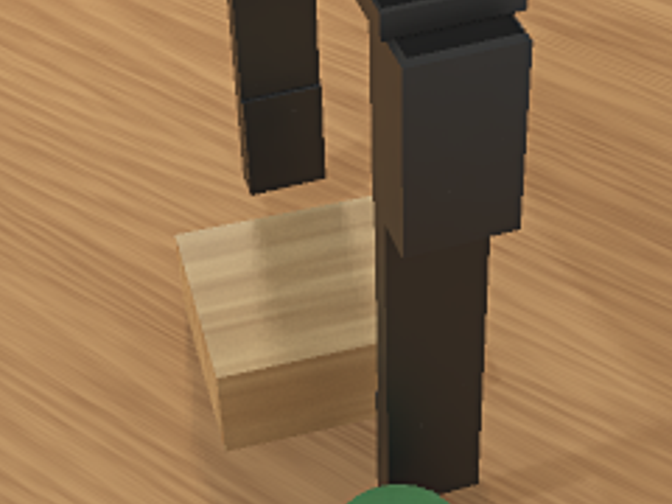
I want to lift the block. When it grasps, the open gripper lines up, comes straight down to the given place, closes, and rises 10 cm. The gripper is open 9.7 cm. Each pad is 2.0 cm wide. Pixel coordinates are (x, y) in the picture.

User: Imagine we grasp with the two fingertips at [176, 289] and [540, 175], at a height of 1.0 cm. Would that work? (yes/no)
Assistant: no
